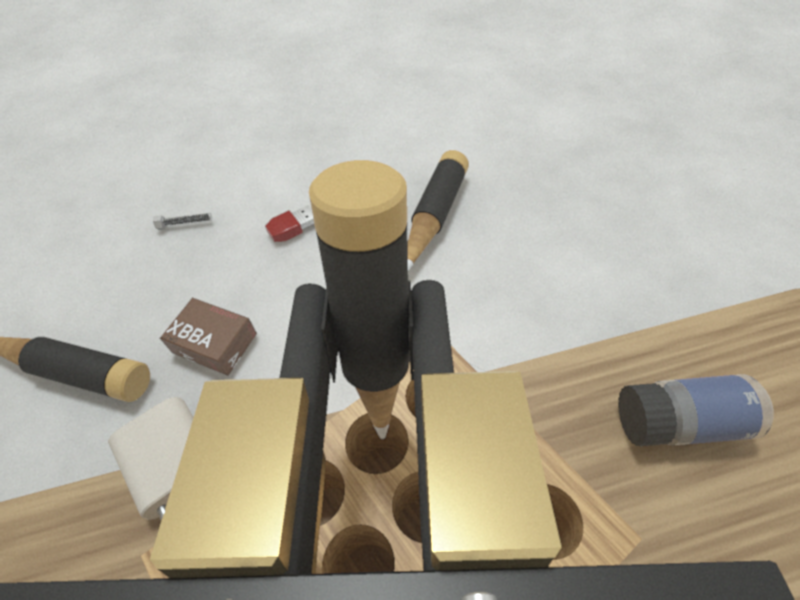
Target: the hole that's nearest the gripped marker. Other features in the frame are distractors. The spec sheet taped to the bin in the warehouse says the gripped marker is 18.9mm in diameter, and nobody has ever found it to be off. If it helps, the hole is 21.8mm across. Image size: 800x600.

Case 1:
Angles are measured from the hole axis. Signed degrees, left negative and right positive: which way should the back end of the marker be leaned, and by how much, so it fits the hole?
-2°
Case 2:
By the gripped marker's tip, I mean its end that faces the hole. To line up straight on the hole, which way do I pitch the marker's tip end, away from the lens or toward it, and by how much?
Away from the lens, 8°
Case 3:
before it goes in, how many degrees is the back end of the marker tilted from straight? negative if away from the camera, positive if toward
-8°
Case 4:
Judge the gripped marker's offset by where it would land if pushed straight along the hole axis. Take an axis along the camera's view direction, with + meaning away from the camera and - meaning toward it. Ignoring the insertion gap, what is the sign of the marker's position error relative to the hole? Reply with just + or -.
+
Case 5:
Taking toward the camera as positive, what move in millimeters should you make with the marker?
0.7 mm
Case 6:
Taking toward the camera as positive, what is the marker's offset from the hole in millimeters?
-0.7 mm
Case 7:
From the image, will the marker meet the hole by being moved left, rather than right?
Yes
